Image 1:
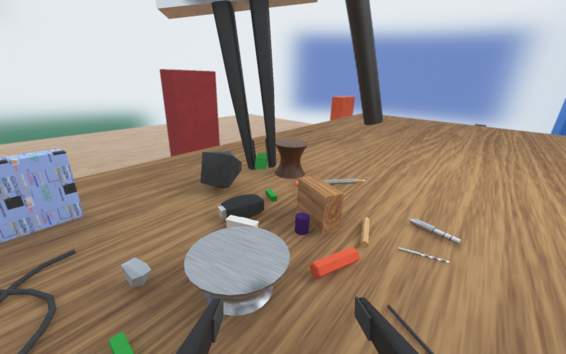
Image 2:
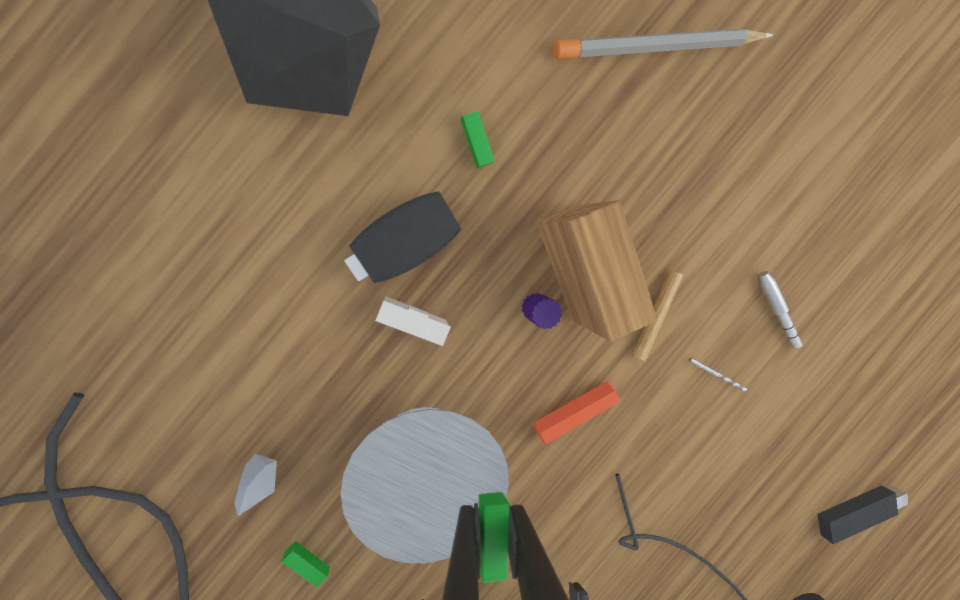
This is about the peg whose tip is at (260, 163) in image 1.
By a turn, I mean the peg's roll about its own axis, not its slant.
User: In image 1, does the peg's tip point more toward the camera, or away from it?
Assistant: toward
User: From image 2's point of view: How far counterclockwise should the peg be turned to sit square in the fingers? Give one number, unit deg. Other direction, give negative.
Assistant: -12
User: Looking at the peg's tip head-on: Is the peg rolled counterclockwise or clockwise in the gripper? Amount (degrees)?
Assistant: 12° clockwise
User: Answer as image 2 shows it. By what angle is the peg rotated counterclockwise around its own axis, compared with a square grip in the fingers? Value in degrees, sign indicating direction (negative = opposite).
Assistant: 12
